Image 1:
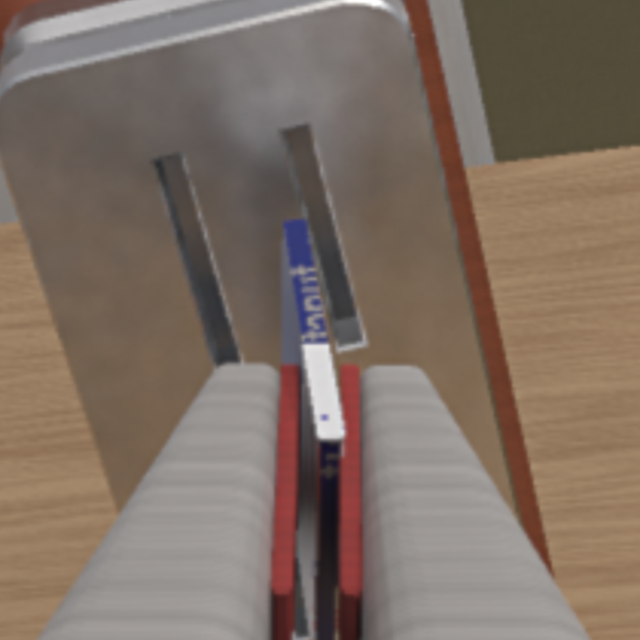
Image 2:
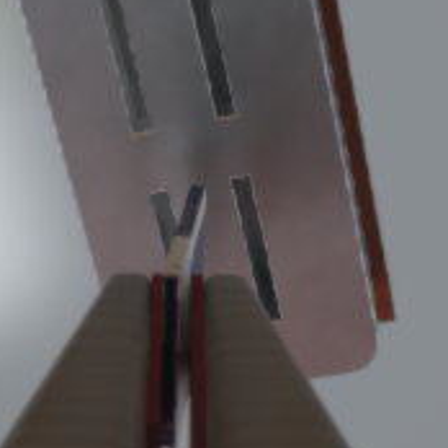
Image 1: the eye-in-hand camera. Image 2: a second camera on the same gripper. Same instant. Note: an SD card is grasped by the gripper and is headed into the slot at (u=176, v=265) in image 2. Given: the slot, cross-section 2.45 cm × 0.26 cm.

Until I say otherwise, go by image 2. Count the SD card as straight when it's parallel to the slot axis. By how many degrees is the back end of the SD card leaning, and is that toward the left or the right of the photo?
3°, toward the left.
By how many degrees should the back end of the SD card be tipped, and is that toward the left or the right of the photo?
3°, toward the right.
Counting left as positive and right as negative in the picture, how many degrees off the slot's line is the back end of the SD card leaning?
3°
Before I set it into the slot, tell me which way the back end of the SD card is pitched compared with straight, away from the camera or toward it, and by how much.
Toward the camera by 5°
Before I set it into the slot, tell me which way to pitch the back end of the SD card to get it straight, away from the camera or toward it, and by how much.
Away from the camera by 5°
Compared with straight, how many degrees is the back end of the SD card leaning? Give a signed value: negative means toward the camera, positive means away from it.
-5°
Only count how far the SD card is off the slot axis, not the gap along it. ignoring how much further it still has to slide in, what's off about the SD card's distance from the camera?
it's too close
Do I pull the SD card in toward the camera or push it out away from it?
Push it out away from the camera, 5.1 mm.
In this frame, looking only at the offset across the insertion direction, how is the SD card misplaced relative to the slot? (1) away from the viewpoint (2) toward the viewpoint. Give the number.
2
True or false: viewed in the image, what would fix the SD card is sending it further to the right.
False
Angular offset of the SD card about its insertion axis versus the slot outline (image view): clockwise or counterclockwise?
clockwise
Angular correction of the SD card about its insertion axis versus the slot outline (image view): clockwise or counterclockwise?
counterclockwise
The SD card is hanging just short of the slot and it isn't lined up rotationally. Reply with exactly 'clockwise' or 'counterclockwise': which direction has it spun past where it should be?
clockwise
